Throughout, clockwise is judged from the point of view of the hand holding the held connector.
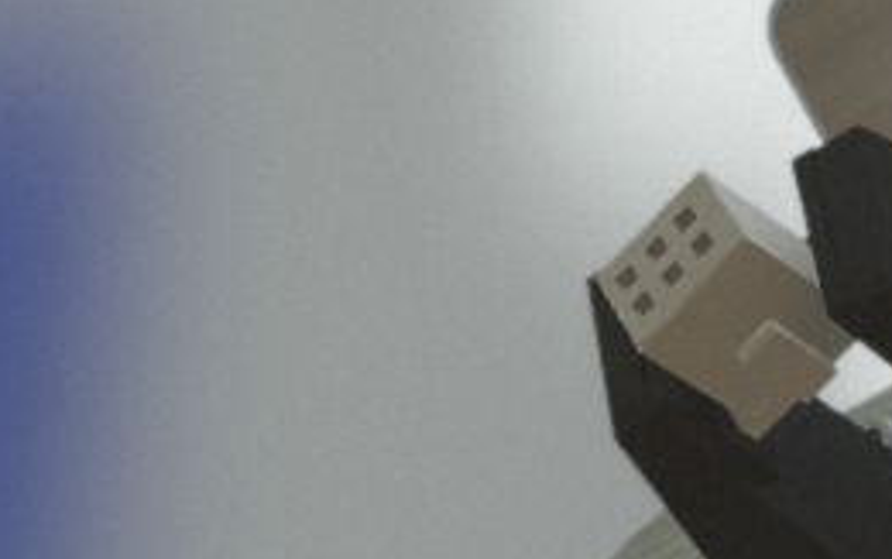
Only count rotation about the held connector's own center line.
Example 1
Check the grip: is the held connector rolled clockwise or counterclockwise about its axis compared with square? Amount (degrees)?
18° clockwise
